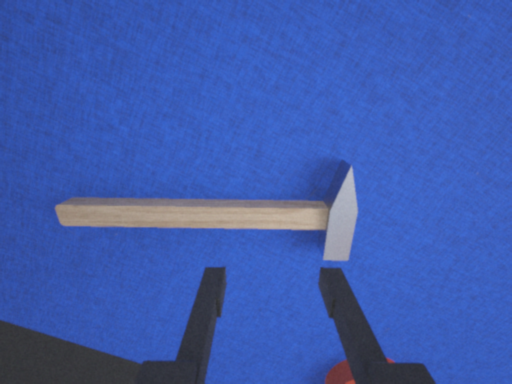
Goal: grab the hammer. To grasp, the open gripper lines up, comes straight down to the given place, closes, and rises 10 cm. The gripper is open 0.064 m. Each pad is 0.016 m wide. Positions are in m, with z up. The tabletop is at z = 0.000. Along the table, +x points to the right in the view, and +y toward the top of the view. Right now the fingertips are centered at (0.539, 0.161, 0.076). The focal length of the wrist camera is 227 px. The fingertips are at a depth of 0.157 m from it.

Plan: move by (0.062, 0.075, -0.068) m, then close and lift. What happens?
The fingers miss it, and close on air.
